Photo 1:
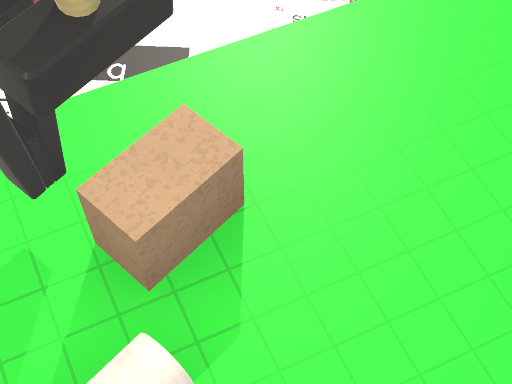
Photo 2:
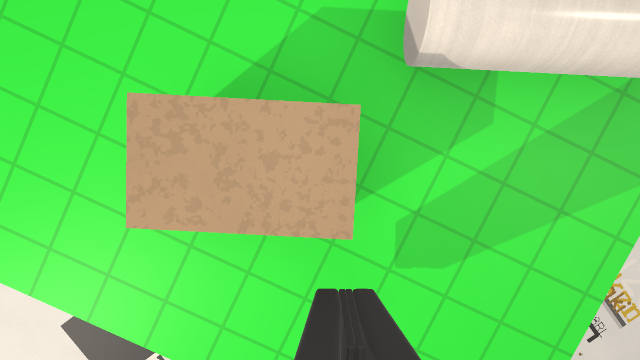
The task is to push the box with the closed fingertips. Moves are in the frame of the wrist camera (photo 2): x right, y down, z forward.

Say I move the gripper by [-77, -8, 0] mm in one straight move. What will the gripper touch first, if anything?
Nothing

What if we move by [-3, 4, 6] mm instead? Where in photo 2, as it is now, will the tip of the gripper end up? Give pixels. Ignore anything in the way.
[336, 319]

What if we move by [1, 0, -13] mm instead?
[350, 330]
